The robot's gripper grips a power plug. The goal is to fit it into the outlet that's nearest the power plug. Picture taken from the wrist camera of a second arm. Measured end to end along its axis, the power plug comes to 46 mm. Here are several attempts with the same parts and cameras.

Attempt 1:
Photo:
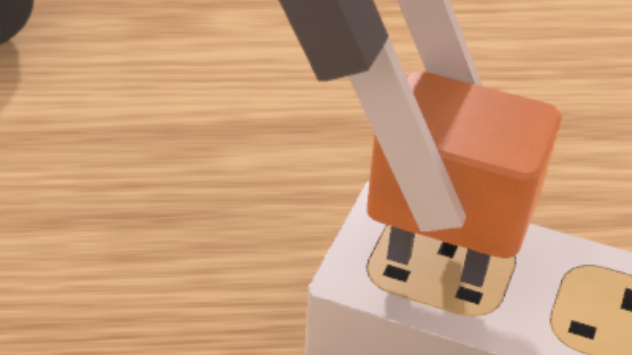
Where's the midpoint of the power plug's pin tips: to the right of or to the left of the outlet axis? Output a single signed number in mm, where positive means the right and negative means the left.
0.0
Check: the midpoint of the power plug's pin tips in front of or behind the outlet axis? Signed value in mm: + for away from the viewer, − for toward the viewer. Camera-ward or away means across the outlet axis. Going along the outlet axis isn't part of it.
0.0
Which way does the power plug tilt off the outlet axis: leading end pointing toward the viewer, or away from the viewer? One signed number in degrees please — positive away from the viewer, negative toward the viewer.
0
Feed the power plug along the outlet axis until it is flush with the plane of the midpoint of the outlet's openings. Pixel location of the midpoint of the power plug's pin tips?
(441, 262)

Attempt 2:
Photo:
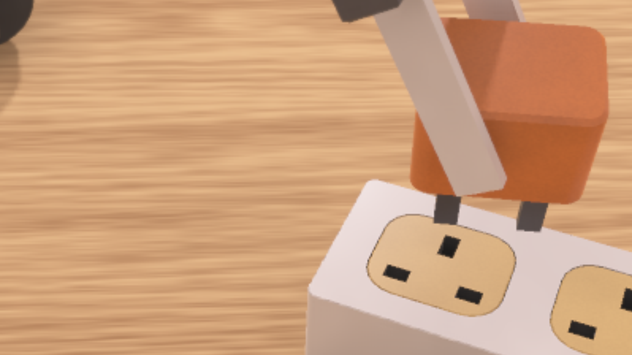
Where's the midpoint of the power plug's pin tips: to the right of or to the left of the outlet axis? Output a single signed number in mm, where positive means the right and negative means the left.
8.6
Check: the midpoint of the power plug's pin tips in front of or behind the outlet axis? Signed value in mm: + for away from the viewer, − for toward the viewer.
-0.2
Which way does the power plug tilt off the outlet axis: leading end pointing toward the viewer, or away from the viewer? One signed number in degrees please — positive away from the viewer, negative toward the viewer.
9
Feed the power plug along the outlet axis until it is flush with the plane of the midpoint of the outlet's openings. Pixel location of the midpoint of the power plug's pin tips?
(470, 269)

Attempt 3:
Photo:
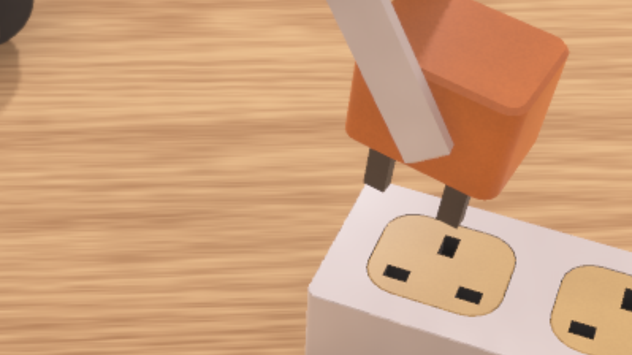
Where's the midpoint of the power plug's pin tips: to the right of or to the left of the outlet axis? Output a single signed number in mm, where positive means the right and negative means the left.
-7.8
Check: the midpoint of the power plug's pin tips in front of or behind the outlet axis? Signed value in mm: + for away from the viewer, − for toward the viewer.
-1.9
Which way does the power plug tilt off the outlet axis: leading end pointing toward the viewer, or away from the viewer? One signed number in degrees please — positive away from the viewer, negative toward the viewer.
4
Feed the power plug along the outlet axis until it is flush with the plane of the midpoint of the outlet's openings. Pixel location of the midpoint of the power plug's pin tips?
(414, 262)

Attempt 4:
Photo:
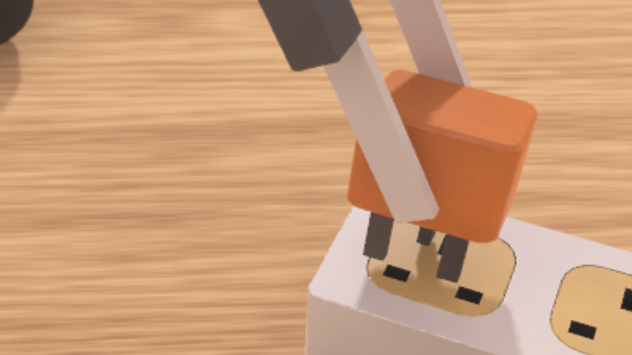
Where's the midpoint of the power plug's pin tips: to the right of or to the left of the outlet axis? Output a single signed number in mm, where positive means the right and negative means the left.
-7.1
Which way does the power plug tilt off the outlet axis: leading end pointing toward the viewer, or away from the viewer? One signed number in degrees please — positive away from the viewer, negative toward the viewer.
-12
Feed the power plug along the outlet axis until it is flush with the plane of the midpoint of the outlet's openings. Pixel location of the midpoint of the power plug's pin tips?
(417, 259)

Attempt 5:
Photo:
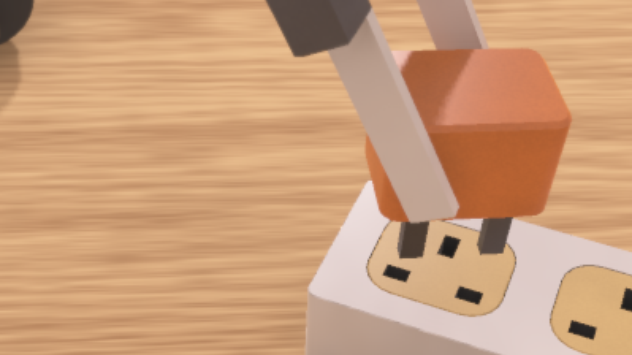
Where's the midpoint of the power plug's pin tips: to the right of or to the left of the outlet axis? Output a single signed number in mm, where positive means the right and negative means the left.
-1.7
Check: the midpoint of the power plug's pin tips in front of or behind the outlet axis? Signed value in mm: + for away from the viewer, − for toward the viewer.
-8.0
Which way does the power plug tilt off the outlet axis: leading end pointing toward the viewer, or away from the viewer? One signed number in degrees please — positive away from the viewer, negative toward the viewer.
-1
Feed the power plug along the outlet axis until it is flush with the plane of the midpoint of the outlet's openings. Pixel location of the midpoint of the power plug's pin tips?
(432, 280)

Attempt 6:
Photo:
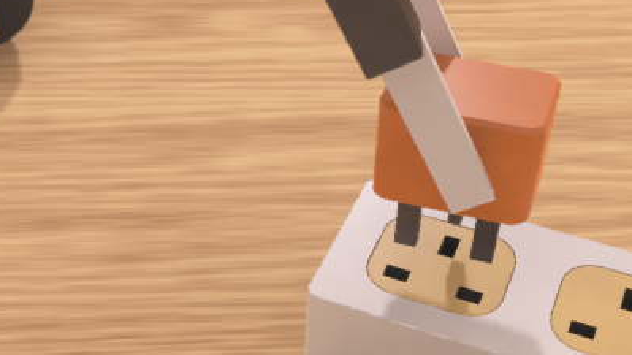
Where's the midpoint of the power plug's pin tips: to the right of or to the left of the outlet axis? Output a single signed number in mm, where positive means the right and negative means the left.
0.8
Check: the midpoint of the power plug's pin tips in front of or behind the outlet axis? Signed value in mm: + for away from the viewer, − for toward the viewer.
3.8
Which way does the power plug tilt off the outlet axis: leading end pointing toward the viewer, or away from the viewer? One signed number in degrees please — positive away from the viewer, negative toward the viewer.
-7
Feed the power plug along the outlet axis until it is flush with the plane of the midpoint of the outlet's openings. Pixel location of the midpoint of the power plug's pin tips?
(446, 254)

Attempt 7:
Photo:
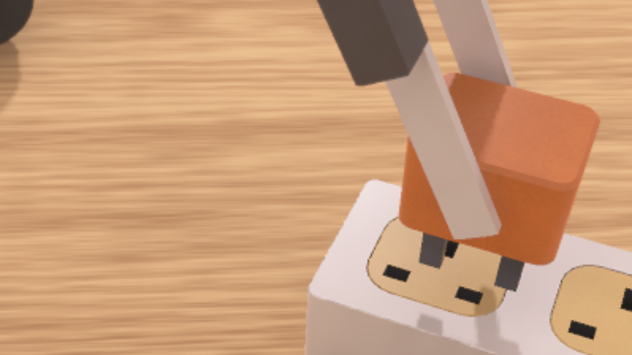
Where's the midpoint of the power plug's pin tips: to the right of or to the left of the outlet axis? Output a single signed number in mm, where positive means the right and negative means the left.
9.3
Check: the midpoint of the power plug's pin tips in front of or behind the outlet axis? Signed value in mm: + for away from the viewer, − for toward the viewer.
-1.6
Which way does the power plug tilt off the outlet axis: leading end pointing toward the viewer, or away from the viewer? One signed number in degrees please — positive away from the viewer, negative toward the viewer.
4
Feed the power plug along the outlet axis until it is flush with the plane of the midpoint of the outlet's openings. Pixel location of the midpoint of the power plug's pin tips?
(472, 272)

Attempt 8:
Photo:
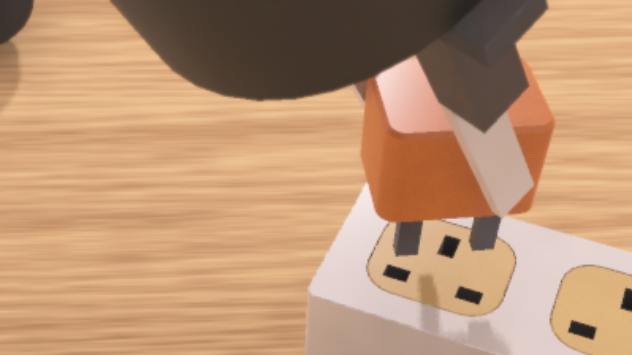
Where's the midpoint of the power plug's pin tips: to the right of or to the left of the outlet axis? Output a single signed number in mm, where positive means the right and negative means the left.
-3.8
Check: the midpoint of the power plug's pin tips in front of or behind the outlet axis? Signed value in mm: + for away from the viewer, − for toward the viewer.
2.3
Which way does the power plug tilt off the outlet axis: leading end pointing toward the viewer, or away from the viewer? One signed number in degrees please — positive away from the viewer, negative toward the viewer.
0
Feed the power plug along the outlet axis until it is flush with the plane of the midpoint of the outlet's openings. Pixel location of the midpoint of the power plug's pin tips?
(430, 255)
